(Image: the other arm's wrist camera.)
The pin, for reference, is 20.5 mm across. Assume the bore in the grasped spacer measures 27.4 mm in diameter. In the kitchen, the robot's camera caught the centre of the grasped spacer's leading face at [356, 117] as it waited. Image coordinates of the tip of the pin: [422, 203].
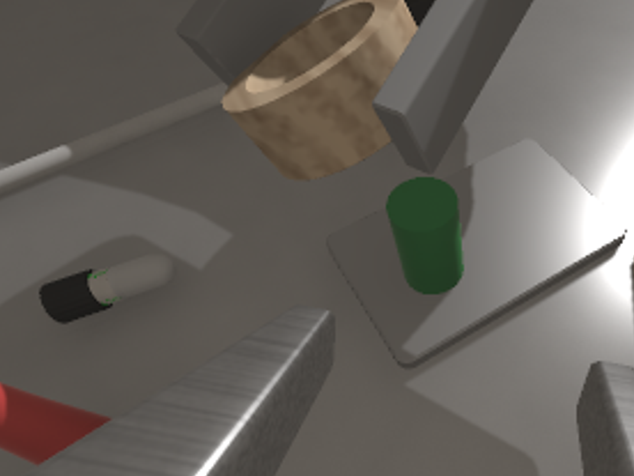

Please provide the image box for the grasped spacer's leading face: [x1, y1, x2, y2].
[278, 61, 439, 181]
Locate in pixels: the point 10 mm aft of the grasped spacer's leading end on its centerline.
[326, 72]
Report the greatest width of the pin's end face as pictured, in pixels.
72
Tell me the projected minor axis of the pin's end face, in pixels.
54
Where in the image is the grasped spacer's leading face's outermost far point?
[358, 79]
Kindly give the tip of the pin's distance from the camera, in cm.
14.4 cm
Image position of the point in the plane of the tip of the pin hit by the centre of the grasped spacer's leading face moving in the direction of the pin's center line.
[391, 241]
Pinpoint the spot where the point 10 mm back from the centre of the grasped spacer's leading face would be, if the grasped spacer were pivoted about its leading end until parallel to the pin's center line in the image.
[344, 72]
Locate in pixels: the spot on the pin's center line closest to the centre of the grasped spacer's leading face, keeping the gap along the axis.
[399, 74]
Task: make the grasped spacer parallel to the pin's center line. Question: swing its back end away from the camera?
No
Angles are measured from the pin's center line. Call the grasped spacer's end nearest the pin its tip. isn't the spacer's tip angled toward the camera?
yes
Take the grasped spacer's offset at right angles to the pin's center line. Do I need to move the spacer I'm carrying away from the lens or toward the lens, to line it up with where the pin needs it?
I need to move it away from the lens.
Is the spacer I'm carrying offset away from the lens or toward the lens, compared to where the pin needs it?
It's offset toward the lens.
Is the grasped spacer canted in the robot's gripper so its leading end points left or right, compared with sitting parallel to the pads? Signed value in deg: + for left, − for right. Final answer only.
-24
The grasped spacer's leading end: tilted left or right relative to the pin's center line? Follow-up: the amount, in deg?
19° right
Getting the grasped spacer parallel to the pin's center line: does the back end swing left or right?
Right
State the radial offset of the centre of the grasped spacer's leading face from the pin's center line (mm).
15.3
